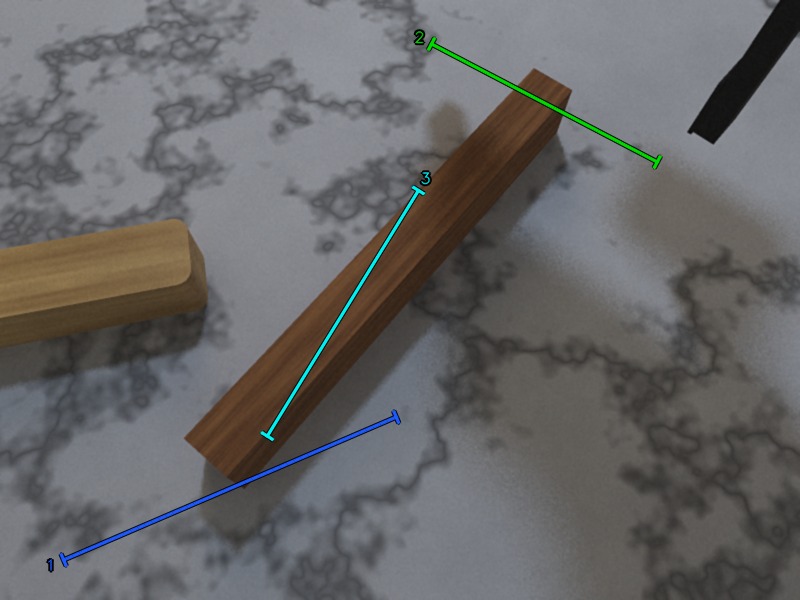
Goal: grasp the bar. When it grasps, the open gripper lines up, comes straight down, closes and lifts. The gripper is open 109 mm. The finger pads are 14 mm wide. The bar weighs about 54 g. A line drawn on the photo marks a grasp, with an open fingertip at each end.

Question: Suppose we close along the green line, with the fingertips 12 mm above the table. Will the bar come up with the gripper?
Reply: Yes
